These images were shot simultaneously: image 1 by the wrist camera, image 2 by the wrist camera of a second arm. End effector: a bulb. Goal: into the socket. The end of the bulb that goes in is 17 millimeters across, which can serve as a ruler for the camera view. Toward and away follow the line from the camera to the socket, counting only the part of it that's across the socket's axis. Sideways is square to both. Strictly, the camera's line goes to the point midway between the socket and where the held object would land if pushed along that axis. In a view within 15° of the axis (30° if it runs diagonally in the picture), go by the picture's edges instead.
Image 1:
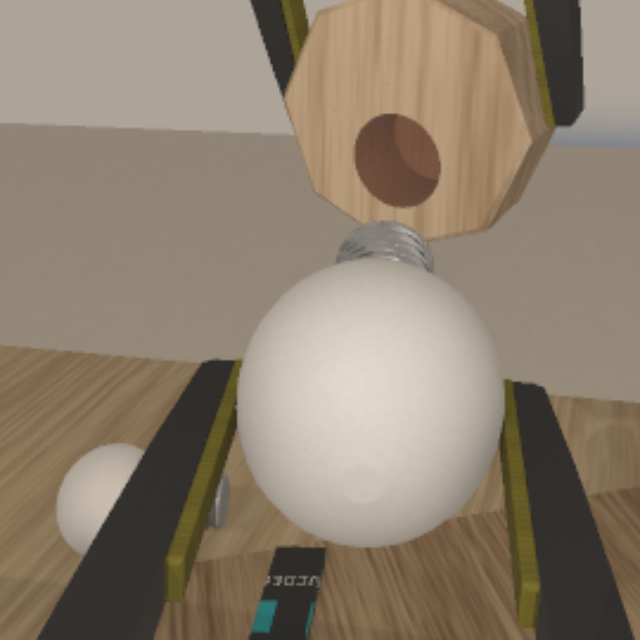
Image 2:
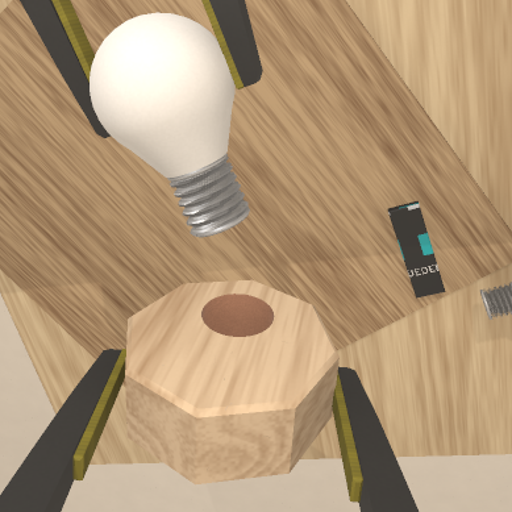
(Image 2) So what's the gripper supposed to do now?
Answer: Tilt the bulb's rear end 24° right and 7° closer to the camera, pivoting on its leading end. Shift the bulb 5 mm right and 13 mm closer to the camera. Then slide it straight in.

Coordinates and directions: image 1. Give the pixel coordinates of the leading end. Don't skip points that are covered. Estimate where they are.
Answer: (384, 264)

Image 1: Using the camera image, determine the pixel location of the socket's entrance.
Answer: (396, 161)

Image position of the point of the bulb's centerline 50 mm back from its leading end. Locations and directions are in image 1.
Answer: (365, 454)

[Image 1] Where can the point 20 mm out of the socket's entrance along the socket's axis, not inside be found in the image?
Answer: (342, 195)

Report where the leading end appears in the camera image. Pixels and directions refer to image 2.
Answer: (221, 222)

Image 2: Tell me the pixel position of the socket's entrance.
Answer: (237, 314)

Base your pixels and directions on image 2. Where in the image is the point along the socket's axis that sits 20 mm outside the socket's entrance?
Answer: (241, 242)

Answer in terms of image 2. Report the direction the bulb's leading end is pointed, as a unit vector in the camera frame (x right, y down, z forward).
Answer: [0.36, 0.91, 0.21]

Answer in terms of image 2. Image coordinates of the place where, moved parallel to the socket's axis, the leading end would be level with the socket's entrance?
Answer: (219, 286)

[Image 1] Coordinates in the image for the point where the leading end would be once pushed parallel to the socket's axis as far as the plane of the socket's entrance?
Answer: (432, 225)
